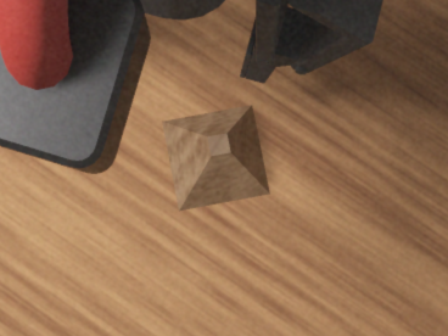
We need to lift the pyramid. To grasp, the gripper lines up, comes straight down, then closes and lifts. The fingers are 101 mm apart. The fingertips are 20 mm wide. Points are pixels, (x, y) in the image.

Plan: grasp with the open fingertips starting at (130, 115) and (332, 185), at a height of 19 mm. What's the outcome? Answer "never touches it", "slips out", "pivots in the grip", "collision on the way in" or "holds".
slips out
